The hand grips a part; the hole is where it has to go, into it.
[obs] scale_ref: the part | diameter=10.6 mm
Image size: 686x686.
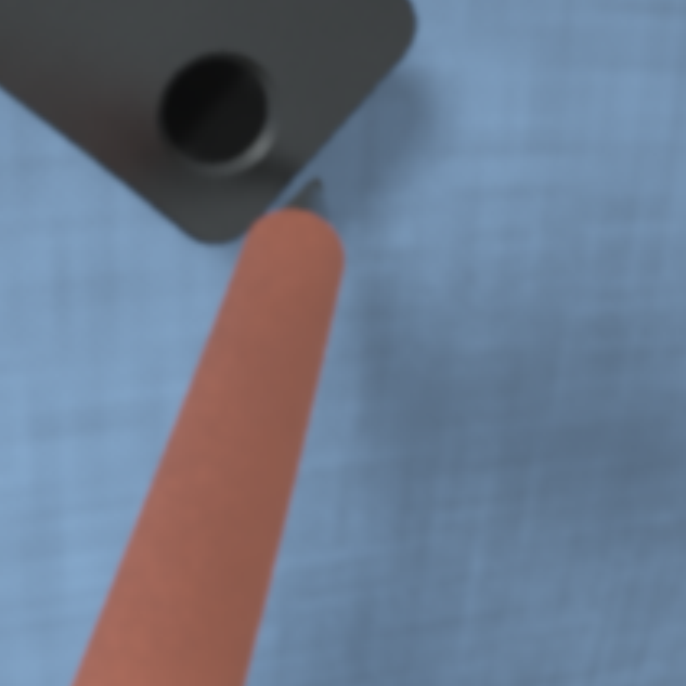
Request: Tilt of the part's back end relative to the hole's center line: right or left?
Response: left
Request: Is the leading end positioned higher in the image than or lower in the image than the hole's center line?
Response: lower
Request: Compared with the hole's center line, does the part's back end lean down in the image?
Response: yes
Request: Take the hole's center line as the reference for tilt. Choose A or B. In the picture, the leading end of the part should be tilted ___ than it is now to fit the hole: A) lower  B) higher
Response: A
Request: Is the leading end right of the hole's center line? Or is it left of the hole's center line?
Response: right
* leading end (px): (316, 181)
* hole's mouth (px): (219, 114)
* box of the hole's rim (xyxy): [165, 60, 271, 167]
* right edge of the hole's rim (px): (271, 114)
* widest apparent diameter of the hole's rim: 110 px
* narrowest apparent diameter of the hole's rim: 103 px
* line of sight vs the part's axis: 22°
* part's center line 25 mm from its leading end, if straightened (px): (413, 253)
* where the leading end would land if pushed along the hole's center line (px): (315, 180)
